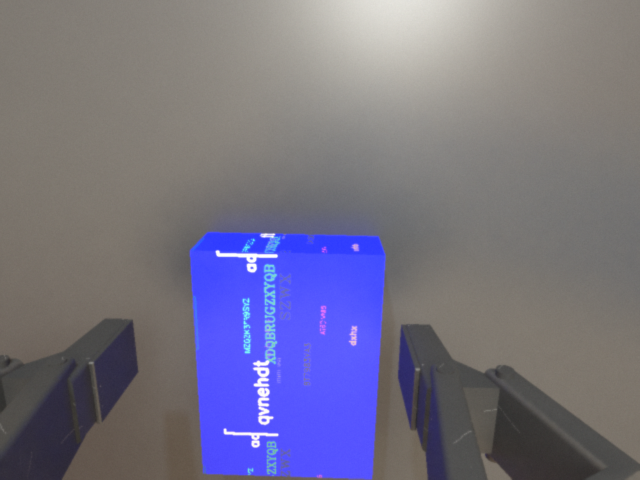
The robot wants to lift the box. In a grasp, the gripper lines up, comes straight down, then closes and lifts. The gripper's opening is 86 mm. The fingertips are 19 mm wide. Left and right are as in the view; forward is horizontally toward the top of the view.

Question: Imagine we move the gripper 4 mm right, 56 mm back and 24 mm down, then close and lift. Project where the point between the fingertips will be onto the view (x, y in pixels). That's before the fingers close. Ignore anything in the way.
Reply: (288, 443)

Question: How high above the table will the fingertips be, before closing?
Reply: 12 mm

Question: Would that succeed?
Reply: Yes
